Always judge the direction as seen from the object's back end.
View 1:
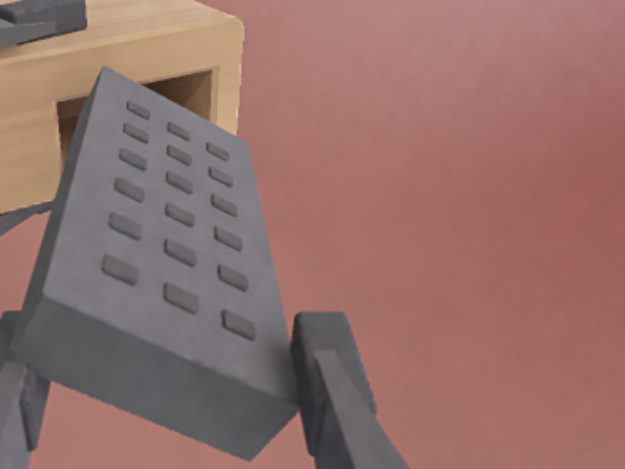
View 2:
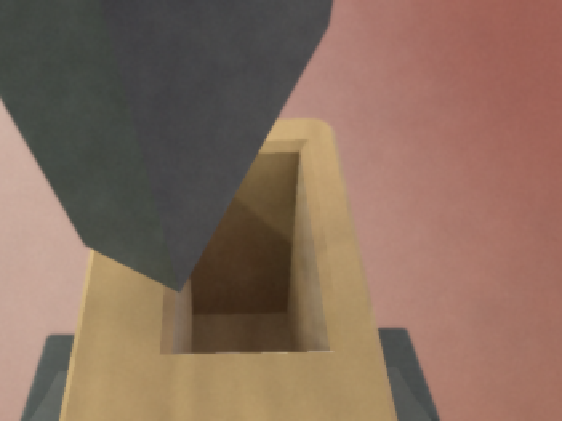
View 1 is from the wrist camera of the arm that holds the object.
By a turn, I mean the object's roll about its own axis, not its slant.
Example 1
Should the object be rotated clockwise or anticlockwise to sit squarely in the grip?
anticlockwise
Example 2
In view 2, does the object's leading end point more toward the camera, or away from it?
away
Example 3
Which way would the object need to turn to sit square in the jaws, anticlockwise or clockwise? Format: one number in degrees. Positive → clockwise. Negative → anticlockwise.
-29
